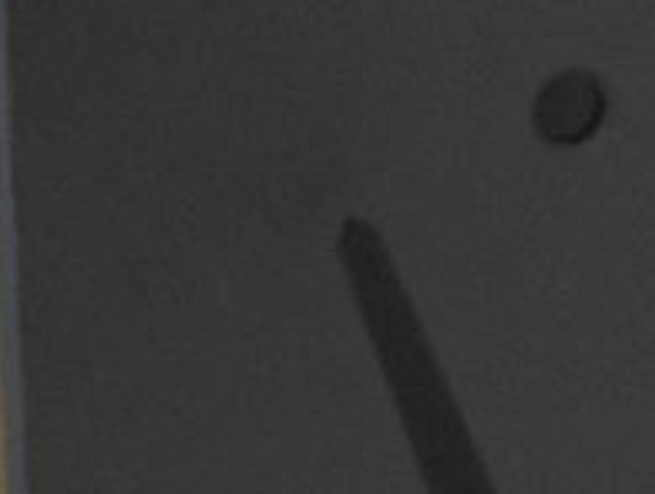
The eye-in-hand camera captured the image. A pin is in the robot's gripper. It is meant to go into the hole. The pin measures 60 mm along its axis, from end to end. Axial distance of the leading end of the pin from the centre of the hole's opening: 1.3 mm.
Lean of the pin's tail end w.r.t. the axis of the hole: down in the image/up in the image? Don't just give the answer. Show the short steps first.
Leading end at (348, 218)
20 mm back along its center line: (414, 376)
If it were straight, that would be at (447, 338)
The difference has a component of 35.1 px down in the image
At about 19.86 px/mm, that's 35.1 / 19.86 = 1.8 mm
Its tail end leans asin(1.8 / 20) = 5° that way, so its leading end points up in the image
Final answer: down
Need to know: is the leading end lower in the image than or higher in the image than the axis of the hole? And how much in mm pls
4.6 mm lower
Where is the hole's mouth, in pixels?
(574, 112)
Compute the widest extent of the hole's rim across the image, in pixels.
75
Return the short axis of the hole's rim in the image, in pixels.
67
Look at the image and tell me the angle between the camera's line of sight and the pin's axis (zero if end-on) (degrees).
24
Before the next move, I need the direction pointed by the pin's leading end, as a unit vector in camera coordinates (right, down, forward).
[-0.28, -0.21, 0.94]
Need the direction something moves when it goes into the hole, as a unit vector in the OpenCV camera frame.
[-0.36, -0.12, 0.93]
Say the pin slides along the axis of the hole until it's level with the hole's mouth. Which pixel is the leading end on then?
(343, 211)
